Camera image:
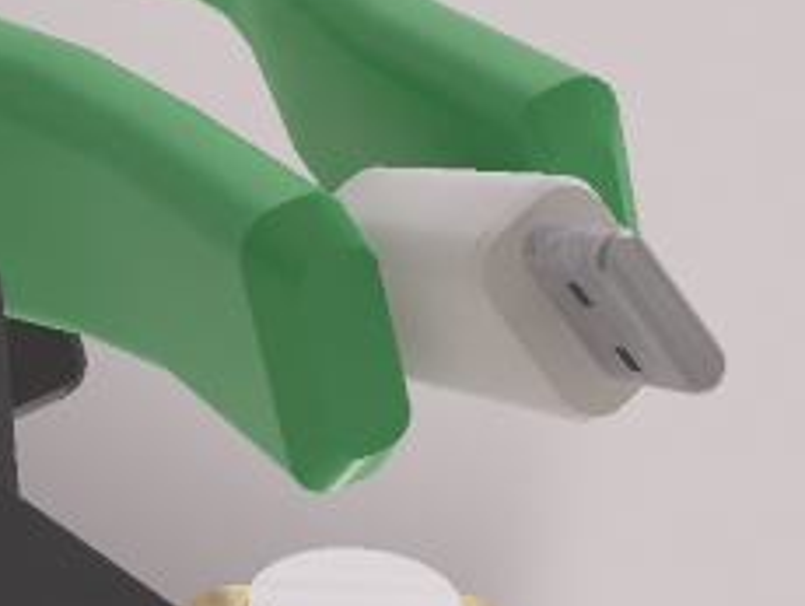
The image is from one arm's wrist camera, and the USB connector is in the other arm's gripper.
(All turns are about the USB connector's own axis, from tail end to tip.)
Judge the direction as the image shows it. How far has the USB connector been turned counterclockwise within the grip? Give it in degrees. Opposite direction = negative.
18
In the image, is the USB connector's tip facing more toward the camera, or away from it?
Toward
